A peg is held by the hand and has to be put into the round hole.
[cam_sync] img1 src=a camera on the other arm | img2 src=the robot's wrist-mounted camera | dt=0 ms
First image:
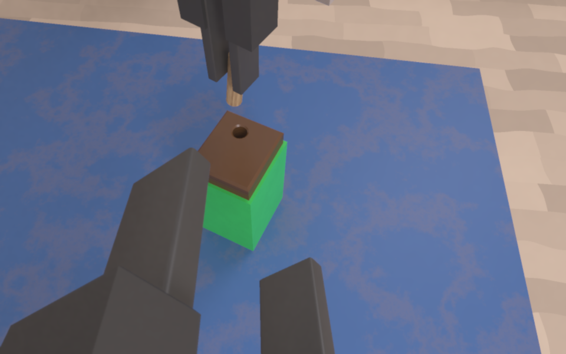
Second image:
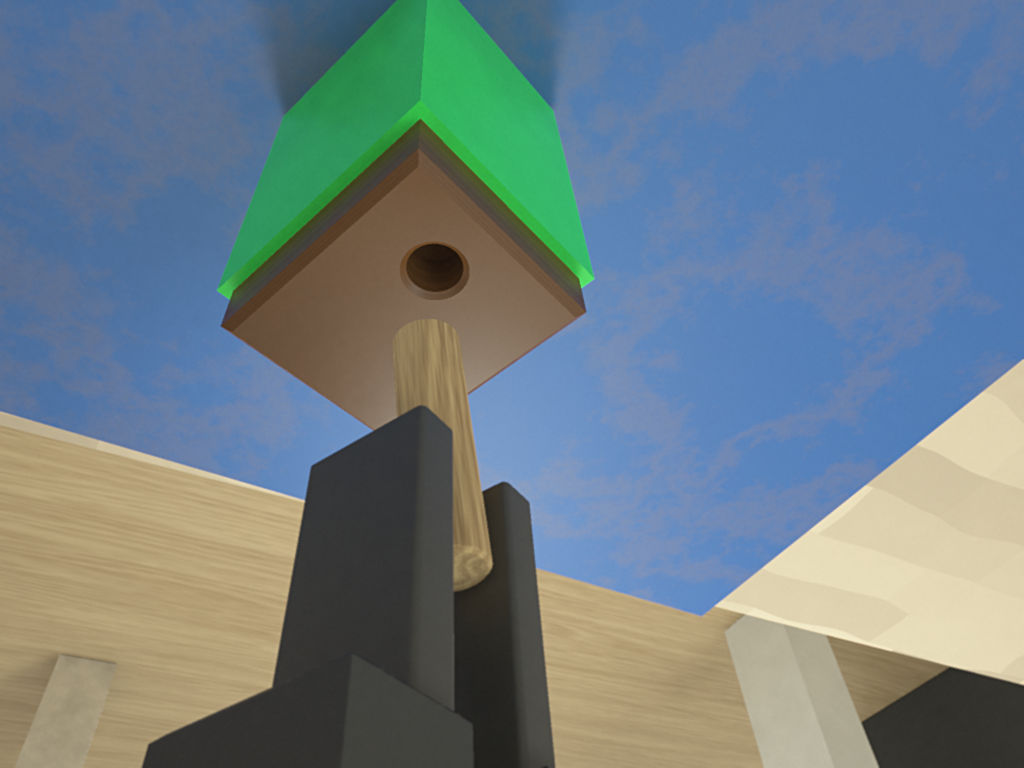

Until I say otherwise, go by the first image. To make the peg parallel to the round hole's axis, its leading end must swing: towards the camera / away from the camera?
towards

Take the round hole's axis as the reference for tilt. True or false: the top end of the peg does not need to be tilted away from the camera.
False

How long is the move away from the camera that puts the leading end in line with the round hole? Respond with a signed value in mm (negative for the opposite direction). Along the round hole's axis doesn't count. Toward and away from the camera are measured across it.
-5.1

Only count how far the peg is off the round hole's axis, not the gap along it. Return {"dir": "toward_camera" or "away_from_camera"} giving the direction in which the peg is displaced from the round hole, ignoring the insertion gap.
{"dir": "away_from_camera"}

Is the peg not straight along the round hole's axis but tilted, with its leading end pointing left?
yes

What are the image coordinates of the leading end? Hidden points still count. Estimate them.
(234, 100)

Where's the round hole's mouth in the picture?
(239, 131)

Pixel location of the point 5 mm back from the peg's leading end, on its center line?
(234, 96)

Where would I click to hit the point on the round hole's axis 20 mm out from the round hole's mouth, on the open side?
(238, 114)

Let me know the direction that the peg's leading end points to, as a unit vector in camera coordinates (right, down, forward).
[-0.15, 0.48, 0.87]

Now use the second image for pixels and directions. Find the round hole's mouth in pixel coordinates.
(434, 271)

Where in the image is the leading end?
(426, 341)

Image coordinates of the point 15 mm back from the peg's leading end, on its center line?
(432, 406)

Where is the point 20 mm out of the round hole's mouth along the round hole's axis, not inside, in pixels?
(433, 331)

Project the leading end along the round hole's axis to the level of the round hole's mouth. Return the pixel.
(429, 248)

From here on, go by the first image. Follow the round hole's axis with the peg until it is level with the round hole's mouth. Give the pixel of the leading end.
(236, 126)

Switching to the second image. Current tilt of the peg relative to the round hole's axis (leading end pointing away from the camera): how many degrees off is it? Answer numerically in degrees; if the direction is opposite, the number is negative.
-4
